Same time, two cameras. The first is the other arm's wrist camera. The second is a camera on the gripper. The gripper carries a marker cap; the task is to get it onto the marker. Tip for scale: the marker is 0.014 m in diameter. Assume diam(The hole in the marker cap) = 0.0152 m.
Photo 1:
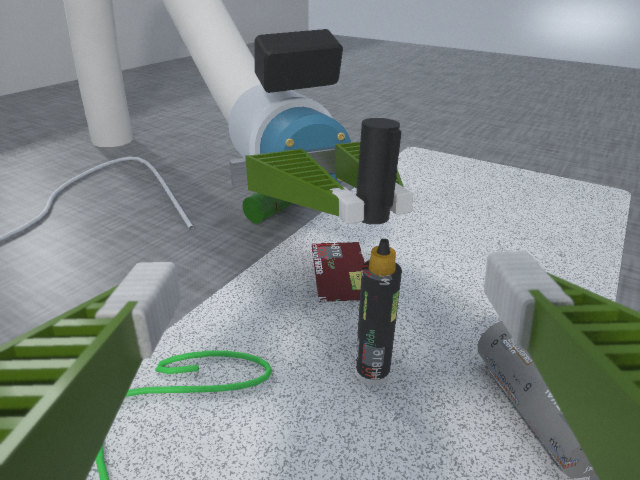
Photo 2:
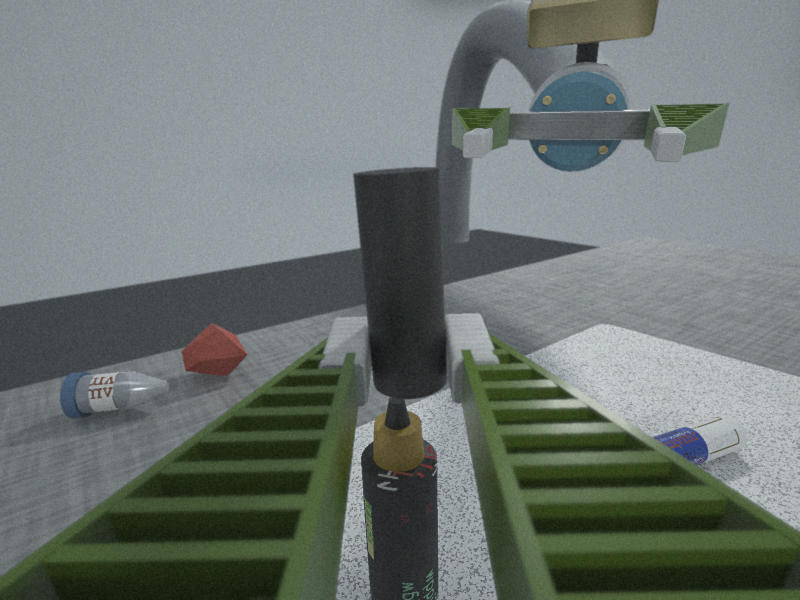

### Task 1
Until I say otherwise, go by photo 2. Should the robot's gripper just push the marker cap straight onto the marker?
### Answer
No. Shift the marker cap 4 mm left and 8 mm away from the camera. Then push it straight on.
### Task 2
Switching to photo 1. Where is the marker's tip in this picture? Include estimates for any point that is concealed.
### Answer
(384, 240)
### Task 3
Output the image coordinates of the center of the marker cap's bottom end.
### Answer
(371, 217)
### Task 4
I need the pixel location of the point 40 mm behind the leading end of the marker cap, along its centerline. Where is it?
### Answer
(379, 140)
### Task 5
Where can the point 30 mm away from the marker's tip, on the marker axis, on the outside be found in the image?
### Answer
(389, 186)
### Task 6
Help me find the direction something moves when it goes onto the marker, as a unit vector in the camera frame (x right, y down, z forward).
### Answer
[-0.01, 0.86, 0.51]
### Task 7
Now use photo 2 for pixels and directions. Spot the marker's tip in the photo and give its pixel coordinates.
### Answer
(396, 399)
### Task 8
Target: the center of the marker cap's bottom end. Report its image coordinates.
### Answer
(410, 380)
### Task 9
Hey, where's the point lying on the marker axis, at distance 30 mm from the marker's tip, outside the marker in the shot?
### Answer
(392, 289)
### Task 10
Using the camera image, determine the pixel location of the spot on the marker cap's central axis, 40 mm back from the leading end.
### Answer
(398, 210)
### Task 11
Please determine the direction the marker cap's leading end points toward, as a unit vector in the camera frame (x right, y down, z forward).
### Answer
[0.07, 0.94, 0.32]
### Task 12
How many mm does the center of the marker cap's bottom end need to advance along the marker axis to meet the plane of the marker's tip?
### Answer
10 mm
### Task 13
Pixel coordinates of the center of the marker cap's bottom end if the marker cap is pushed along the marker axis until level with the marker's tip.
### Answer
(411, 416)
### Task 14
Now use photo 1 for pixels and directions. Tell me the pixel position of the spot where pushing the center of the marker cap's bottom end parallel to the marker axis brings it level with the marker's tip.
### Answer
(370, 234)
